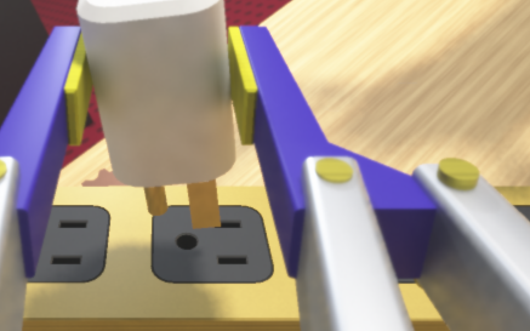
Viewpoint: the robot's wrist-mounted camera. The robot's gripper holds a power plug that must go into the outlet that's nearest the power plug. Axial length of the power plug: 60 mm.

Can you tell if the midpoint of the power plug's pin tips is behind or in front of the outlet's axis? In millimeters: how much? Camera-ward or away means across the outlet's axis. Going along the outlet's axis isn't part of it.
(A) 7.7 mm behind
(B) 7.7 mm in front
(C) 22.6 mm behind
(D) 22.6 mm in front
B
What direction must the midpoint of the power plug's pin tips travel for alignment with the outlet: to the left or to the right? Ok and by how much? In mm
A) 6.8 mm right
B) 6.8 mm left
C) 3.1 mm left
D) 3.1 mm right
A
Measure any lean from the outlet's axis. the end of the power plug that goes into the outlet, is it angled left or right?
right
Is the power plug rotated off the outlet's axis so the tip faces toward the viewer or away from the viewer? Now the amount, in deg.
away, 5.8 deg
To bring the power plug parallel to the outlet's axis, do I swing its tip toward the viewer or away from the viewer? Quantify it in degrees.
toward, 5.8 deg
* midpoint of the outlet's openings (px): (209, 241)
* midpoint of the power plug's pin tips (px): (182, 207)
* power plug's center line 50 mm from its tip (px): (155, 20)
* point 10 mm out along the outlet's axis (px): (211, 210)
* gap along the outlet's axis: 16.8 mm
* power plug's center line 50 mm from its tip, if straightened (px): (186, 8)
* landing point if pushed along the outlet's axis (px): (181, 261)
